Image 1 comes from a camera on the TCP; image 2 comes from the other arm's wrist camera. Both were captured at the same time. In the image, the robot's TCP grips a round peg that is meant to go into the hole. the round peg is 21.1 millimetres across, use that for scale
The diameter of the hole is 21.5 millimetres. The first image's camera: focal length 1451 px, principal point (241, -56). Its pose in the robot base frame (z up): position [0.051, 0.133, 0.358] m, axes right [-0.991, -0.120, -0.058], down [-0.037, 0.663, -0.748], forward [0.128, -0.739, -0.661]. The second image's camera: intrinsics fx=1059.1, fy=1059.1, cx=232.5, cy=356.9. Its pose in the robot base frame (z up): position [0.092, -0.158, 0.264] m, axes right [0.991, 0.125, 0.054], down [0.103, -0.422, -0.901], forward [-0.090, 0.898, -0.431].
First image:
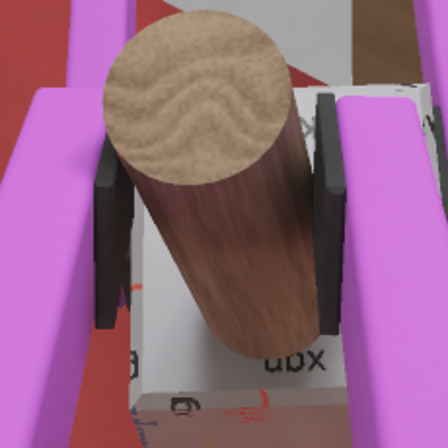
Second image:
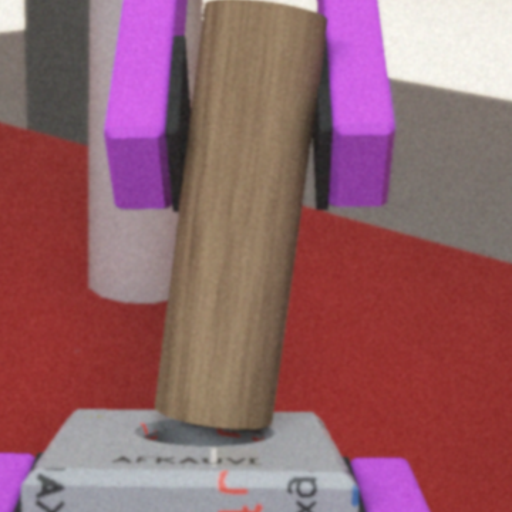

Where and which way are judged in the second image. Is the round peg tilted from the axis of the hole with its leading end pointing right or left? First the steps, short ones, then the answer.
Leading end at (213, 414)
50 mm back along its center line: (250, 129)
If it were straight, that would be at (218, 127)
The difference has a component of 32.7 px right
At about 5.84 px/mm, that's 32.7 / 5.84 = 5.6 mm
Its back end leans asin(5.6 / 50) = 6° that way, so its leading end points left
=> left
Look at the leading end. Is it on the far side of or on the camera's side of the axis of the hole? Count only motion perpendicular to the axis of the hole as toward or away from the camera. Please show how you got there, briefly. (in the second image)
The second image: leading end at (213, 414), hole at (204, 431)
The first image: leading end at (268, 289), hole at (277, 263)
Let g be the gap along the axis, d the offset away from the second image's camera, and s the offset to the right in the second image
s ≈ 1.5 mm
In the second image it looks 3.0 mm out along the axis: 0.98 g + 0.2 d = 3.0
In the first image it looks -3.9 mm out along the axis: 0.31 g - 0.95 d - 0.04 s = -3.9
Solving: g = 2.1 mm, d = 4.7 mm
=> far side
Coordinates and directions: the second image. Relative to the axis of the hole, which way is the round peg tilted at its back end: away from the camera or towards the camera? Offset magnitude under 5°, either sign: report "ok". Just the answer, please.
ok
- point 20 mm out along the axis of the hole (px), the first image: (277, 218)
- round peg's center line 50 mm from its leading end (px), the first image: (221, 162)
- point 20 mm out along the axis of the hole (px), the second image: (206, 316)
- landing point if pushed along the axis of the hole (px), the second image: (213, 426)
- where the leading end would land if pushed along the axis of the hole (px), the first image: (268, 293)
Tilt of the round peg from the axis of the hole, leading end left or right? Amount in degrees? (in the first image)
right, 6°
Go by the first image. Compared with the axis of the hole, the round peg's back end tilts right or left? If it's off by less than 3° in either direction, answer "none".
left
